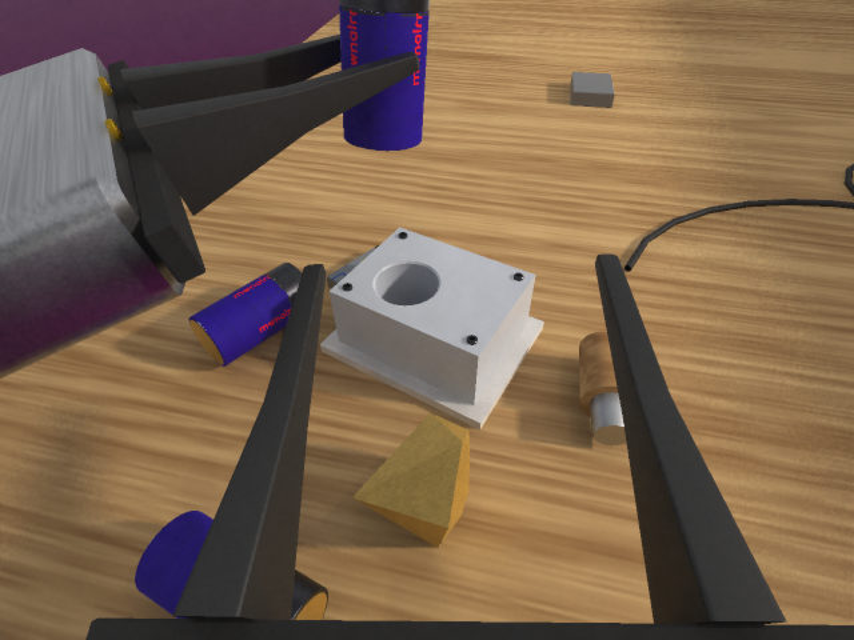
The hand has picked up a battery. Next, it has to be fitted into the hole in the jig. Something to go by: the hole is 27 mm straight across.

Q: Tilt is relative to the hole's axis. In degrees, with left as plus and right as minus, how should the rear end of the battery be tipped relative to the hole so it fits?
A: +5°

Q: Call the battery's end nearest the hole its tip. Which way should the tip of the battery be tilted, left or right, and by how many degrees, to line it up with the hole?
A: Right, 5 degrees

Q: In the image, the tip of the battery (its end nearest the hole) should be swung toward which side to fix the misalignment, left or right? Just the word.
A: right

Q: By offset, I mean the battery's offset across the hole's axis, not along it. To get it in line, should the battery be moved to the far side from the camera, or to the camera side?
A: To the camera side, 1.4 mm.

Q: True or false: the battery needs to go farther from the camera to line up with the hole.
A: False

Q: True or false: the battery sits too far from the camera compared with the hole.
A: True

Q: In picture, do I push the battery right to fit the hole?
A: Yes

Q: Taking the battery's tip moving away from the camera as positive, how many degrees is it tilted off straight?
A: -8°
